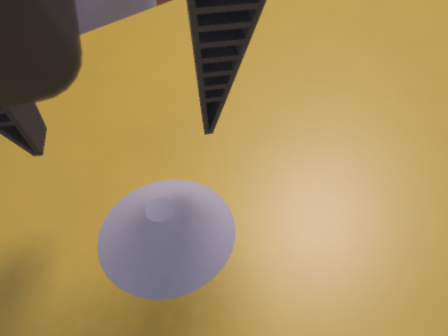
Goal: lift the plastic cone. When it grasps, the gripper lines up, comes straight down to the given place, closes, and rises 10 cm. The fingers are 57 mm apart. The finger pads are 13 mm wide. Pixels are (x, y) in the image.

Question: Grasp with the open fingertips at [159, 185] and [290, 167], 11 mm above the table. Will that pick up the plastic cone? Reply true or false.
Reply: false
